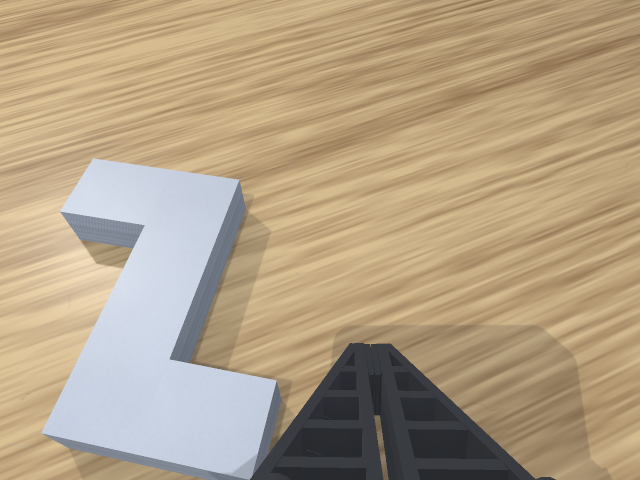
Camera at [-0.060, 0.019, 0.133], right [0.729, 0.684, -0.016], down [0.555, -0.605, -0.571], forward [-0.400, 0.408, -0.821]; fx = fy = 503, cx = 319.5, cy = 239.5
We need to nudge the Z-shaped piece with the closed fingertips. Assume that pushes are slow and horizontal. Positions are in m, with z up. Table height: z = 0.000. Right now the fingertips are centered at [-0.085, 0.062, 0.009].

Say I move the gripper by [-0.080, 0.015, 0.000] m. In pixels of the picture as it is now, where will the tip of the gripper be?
[213, 174]

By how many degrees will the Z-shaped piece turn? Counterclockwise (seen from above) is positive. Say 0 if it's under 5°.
17

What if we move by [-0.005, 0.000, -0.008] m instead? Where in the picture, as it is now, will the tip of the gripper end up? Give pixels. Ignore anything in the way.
[352, 360]

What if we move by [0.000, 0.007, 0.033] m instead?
[403, 278]
